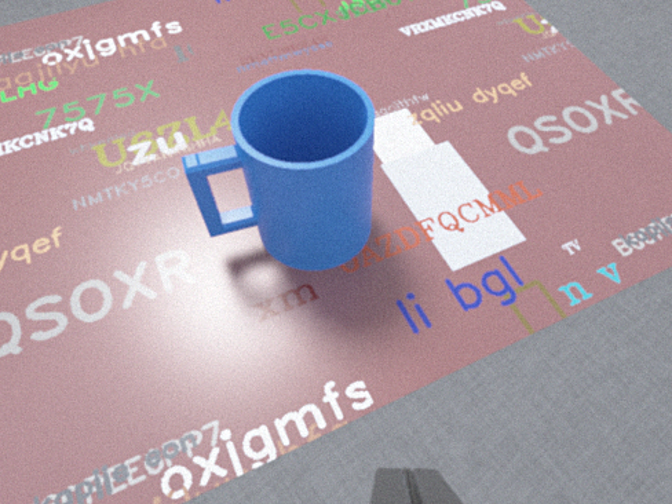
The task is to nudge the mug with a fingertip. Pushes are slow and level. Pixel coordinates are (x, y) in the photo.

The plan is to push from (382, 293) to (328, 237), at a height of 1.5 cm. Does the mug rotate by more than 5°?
No
